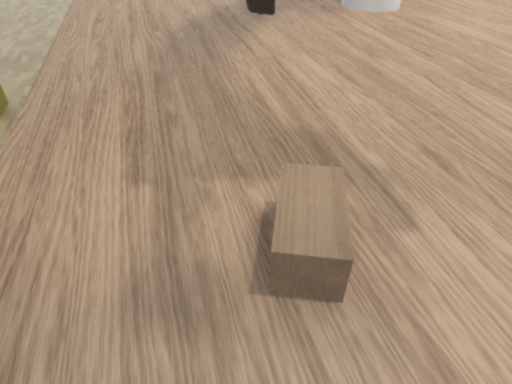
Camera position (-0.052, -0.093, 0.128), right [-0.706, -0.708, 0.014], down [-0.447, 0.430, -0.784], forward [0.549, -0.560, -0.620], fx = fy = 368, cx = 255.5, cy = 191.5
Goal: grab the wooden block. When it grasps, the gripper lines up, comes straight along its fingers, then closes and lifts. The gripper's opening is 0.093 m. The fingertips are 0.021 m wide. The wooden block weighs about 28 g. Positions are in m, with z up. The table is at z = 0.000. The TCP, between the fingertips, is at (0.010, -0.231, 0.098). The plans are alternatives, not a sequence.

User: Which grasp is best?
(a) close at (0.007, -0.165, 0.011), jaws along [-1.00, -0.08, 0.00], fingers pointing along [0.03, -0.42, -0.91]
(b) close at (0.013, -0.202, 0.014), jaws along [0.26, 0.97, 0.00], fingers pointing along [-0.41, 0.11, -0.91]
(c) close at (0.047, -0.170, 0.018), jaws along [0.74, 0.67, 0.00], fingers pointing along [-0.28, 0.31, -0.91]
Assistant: (b)
